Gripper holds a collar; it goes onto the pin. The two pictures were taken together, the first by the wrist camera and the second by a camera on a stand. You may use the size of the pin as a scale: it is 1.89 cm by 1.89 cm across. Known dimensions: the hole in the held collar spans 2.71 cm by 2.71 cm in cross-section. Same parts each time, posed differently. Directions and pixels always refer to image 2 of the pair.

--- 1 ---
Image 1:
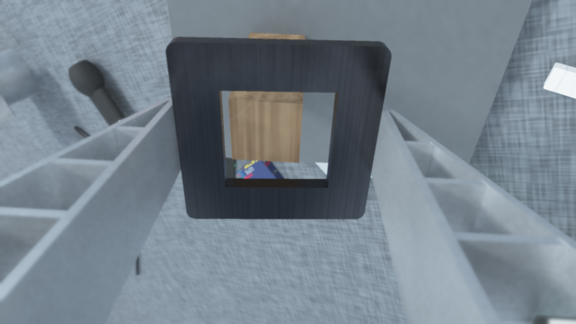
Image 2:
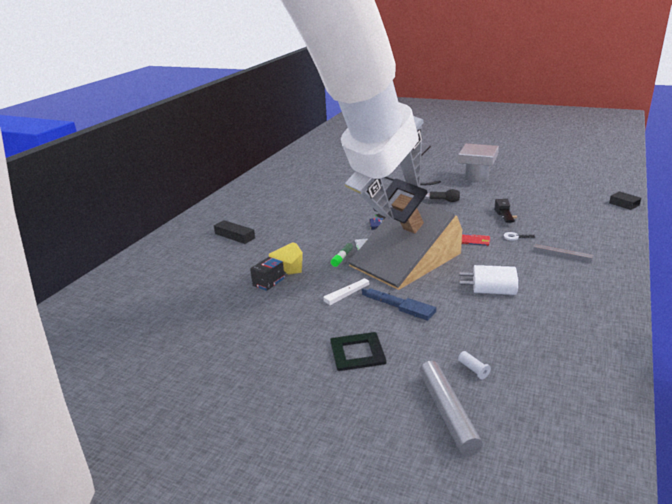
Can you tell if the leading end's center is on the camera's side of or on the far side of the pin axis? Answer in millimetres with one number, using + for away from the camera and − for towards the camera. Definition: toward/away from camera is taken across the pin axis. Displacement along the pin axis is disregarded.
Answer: -4.3

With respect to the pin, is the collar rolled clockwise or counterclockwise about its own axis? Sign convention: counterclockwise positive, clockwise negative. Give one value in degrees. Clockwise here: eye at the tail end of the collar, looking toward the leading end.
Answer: 0

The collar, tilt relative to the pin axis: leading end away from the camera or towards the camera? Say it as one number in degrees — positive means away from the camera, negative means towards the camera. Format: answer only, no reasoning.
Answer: 7

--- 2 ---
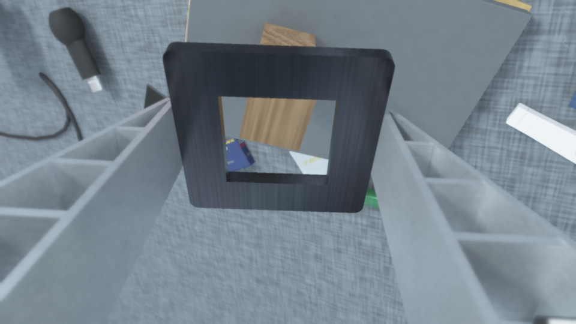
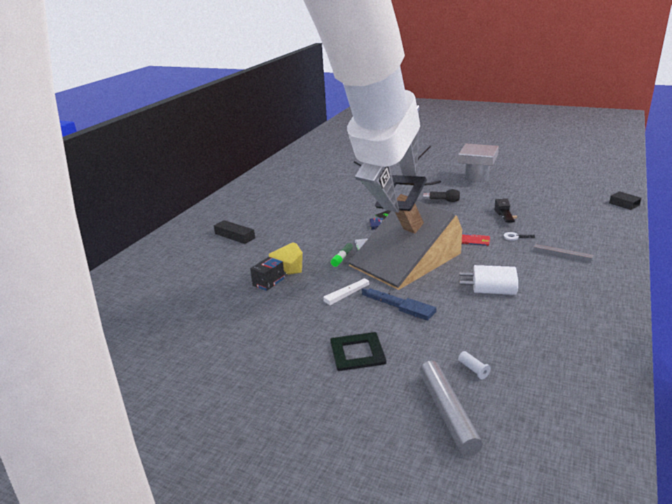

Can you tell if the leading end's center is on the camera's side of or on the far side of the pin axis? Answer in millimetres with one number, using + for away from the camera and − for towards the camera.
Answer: -5.3

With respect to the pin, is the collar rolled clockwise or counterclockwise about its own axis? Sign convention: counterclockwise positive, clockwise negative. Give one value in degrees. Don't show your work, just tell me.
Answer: 12

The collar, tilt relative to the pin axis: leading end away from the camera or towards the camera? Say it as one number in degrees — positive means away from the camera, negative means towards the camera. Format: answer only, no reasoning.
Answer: -1
